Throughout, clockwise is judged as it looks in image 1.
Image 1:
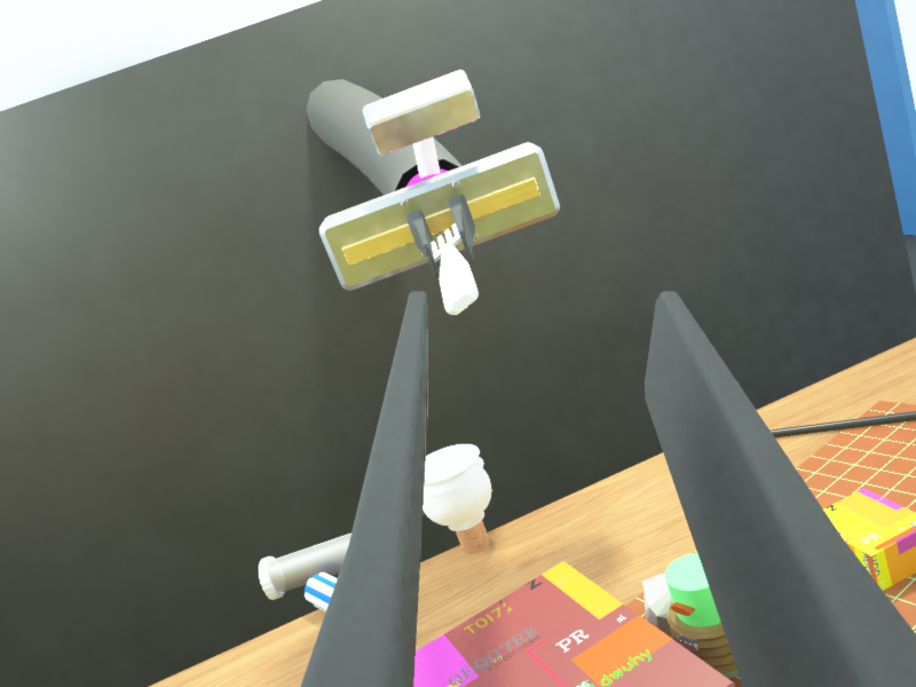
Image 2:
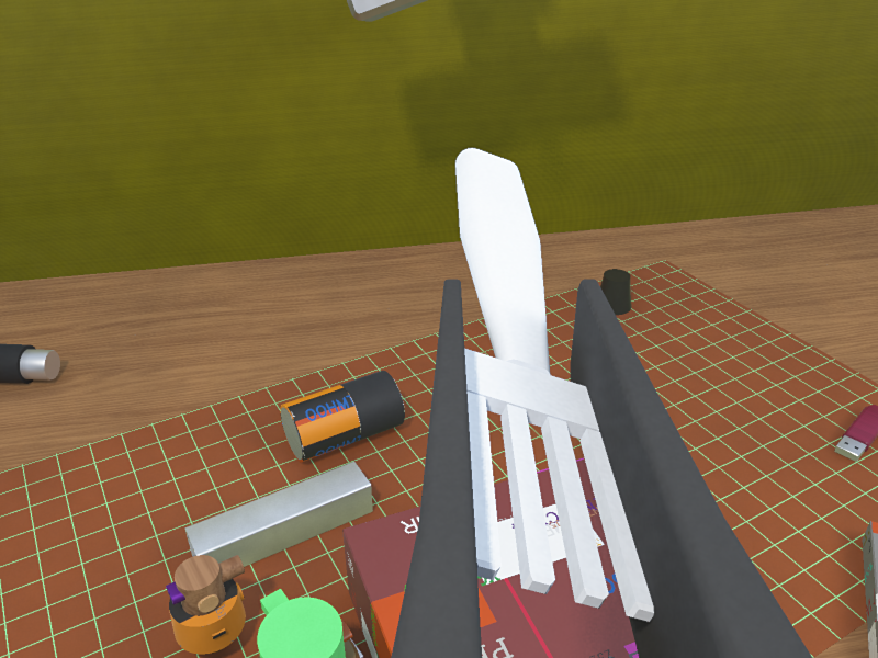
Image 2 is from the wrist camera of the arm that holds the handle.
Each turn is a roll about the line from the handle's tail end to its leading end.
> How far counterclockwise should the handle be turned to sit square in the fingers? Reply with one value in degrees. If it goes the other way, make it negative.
-20
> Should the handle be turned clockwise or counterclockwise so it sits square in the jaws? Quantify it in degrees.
Clockwise, 20 deg
